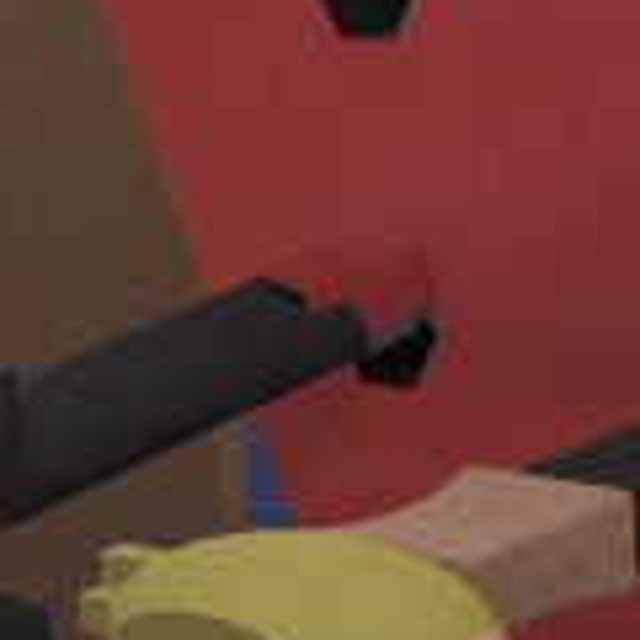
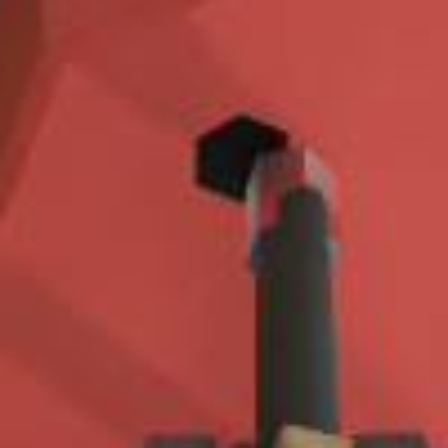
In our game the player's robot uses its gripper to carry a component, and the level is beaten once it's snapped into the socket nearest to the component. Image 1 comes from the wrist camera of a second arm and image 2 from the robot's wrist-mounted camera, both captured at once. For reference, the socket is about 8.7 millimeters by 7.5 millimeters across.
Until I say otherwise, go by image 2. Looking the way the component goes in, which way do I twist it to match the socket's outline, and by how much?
Counterclockwise, 16°
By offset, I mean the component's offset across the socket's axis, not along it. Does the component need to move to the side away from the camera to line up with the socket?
No
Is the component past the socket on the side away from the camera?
Yes
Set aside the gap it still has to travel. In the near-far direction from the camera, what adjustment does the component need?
Move it nearer the camera.
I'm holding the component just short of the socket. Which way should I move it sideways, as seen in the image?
Left.
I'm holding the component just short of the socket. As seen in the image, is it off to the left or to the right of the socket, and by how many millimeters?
To the right, 3.4 mm
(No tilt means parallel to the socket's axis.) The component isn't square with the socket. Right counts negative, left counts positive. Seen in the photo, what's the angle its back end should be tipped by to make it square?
-6°
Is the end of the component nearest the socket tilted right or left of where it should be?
right
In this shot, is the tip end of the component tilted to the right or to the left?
It's tilted to the right.
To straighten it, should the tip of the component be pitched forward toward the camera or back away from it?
The tip should be pitched forward toward the camera.
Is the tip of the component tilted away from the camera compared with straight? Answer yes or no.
yes
